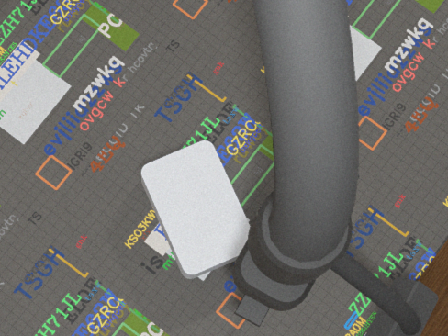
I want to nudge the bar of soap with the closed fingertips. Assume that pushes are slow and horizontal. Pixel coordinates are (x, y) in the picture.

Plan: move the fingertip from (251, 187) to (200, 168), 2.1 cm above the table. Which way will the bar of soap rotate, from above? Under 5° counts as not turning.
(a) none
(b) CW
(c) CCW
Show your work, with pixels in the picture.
In the picture, it goes mostly left.
The center of mass is at (197, 210).
The push's line passes above the center of mass.
Pushing left, above the center of mass, turns it counterclockwise.
Answer: c
